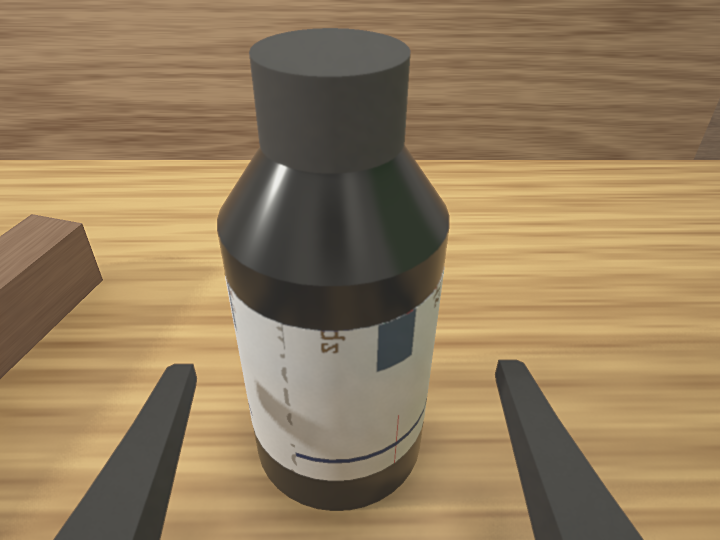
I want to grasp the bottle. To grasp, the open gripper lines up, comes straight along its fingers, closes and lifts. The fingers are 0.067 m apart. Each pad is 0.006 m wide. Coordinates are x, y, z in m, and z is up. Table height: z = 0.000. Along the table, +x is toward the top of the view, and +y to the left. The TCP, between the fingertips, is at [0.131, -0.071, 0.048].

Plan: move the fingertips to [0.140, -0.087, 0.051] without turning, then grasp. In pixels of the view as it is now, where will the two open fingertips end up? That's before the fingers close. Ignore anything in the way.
[268, 334] and [557, 331]

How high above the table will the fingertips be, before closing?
0.051 m

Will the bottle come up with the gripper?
No
